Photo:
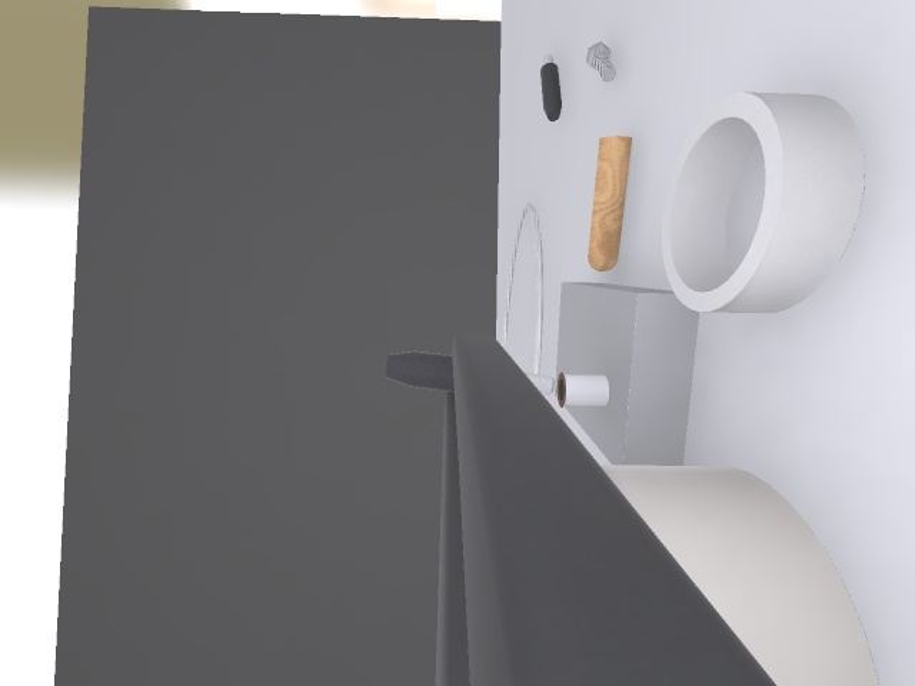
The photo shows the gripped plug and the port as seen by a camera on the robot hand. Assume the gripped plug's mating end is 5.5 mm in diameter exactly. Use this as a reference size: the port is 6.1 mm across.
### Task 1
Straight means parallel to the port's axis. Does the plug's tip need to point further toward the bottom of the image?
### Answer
No
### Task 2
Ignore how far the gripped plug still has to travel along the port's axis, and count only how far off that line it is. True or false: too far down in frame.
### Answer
False
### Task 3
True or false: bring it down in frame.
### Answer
True
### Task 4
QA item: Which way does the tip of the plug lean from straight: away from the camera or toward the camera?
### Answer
The tip leans 3.4° away from the camera.
